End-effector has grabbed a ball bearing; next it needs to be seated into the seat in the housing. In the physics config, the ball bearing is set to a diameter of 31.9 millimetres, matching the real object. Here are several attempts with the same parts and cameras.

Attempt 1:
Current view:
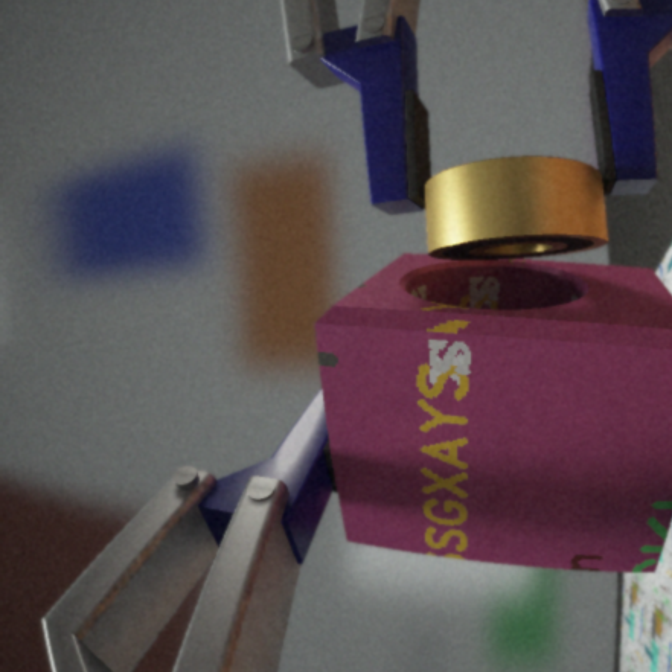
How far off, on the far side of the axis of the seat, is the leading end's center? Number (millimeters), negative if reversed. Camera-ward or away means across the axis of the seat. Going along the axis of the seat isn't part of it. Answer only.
-0.5
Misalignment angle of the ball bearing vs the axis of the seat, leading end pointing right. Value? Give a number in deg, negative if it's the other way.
+6
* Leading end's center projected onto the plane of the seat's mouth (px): [516, 282]

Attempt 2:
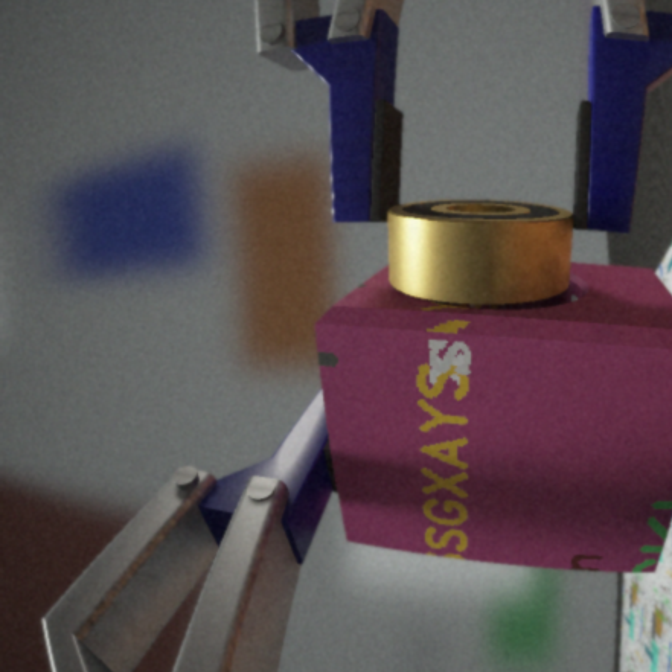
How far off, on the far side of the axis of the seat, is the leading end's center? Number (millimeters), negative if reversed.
-1.7
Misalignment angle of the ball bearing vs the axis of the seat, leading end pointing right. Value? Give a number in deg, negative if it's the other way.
0
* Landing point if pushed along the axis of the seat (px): [479, 282]
